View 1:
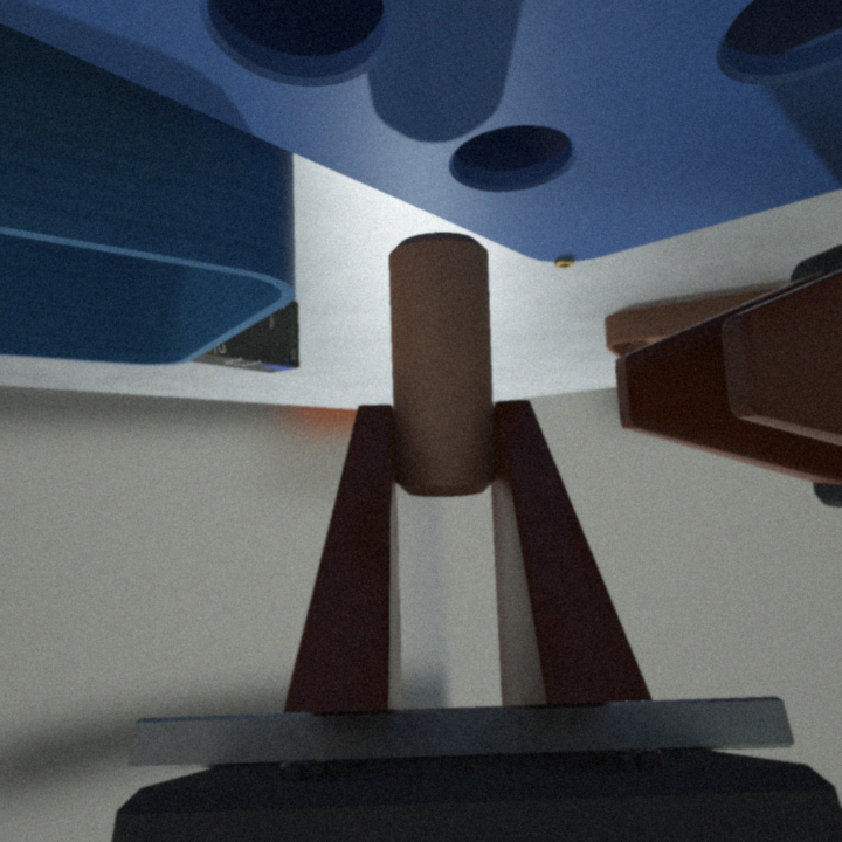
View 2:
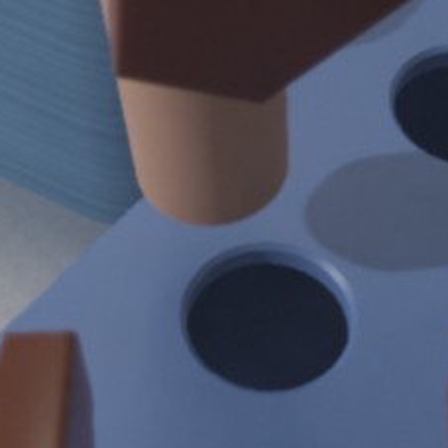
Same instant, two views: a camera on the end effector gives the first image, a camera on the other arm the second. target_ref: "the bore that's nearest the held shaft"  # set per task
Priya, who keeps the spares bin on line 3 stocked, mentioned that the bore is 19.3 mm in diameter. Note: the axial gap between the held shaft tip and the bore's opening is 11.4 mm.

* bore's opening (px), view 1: (512, 162)
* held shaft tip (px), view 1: (437, 243)
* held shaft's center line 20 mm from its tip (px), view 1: (441, 361)
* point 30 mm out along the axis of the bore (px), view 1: (520, 343)
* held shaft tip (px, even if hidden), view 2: (213, 174)
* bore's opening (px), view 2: (269, 315)
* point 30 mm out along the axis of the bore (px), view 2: (284, 150)
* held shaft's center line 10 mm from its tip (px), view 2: (207, 116)
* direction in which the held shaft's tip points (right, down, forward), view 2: [0.06, 0.48, 0.88]
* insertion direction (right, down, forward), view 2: [-0.02, 0.49, 0.87]
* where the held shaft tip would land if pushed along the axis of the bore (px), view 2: (212, 232)
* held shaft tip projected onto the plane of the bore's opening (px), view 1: (435, 179)

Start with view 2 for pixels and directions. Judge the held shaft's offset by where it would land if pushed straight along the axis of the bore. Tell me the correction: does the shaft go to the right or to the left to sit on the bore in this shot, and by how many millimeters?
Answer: To the right, 7.1 millimeters

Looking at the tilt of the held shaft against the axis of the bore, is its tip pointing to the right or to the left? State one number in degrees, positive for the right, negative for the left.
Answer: +5

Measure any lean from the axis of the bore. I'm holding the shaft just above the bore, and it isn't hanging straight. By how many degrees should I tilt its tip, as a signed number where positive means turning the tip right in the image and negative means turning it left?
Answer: -5°

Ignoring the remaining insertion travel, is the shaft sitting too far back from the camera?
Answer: Yes.

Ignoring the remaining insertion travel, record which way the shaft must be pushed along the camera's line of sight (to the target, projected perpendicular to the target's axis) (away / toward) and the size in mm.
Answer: Toward, 11.2 mm

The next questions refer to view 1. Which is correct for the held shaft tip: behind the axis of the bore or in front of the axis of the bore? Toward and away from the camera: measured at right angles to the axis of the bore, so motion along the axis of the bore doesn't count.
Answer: behind
